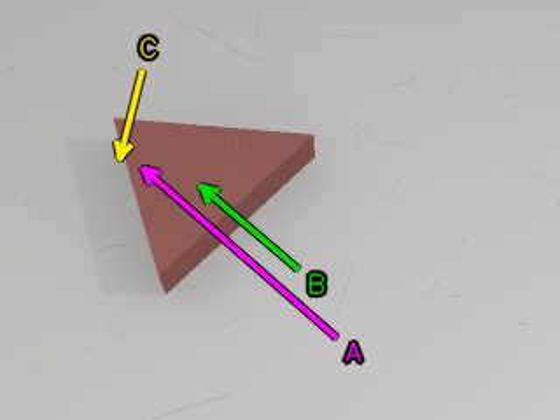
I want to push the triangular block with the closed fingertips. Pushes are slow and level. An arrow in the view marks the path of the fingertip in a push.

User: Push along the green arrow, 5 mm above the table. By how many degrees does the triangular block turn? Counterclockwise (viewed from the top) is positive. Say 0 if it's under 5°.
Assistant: 0
